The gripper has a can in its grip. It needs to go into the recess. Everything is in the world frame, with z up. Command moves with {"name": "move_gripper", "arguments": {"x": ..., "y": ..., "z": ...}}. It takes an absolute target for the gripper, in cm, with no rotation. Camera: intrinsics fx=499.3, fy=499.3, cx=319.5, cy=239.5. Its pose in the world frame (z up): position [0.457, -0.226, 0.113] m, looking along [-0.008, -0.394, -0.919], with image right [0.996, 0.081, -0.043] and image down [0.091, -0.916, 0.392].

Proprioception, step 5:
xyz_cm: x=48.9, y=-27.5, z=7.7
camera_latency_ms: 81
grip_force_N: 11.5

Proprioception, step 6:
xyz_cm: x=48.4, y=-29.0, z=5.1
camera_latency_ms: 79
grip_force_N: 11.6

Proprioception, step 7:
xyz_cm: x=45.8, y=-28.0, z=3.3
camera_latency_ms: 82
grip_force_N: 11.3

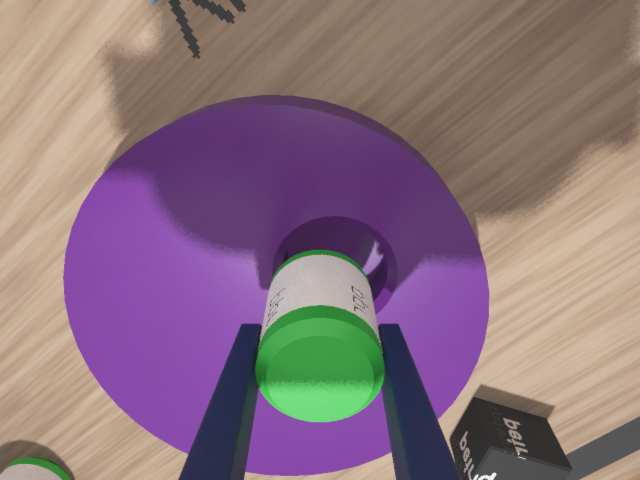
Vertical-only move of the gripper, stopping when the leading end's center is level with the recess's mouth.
{"name": "move_gripper", "arguments": {"x": 45.8, "y": -28.0, "z": 3.1}}
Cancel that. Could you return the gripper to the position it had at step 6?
{"name": "move_gripper", "arguments": {"x": 48.4, "y": -29.0, "z": 5.1}}
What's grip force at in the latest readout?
11.3 N
